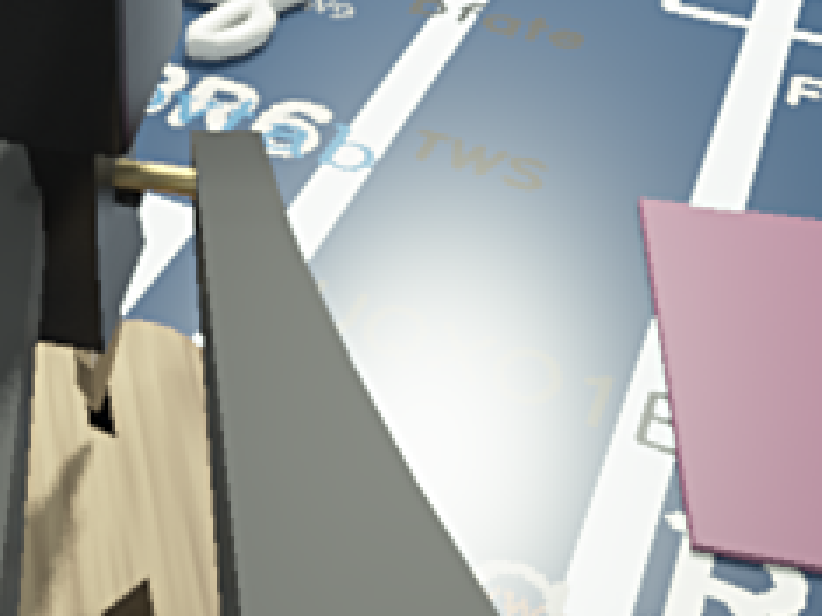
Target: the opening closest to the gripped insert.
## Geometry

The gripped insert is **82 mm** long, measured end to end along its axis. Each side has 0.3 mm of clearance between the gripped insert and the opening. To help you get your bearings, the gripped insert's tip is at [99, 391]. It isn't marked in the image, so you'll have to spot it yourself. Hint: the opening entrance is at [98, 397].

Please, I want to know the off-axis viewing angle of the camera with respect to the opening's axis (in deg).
45 degrees

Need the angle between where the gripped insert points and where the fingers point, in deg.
87 degrees

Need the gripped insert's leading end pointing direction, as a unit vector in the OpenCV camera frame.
[0.02, 0.81, 0.58]

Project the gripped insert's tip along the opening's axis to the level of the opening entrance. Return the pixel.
[100, 425]

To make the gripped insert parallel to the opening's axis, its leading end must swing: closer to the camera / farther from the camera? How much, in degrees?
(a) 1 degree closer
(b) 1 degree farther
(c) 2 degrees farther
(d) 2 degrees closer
d

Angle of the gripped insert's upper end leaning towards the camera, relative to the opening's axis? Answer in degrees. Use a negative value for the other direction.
2

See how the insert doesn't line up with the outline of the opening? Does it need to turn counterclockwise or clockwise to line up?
counterclockwise

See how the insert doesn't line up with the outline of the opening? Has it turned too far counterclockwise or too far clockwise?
clockwise

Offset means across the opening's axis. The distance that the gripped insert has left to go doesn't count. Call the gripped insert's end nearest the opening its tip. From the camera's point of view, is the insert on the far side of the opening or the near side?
The near side

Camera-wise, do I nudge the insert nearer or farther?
farther
